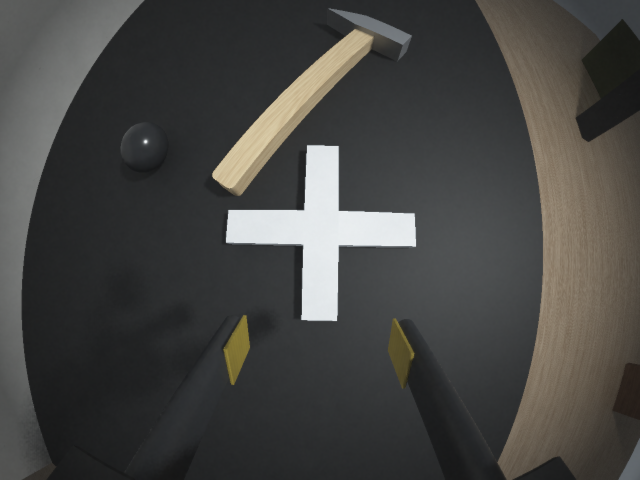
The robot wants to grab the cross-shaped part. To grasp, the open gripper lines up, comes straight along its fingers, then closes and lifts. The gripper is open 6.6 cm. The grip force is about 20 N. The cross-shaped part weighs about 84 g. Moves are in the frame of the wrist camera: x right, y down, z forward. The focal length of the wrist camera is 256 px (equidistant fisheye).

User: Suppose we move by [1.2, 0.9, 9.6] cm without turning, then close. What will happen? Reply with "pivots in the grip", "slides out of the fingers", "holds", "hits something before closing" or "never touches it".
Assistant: holds

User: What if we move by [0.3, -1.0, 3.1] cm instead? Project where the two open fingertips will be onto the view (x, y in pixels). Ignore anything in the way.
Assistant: [266, 296] and [381, 298]

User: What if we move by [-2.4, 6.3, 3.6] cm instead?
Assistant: [236, 394] and [333, 401]
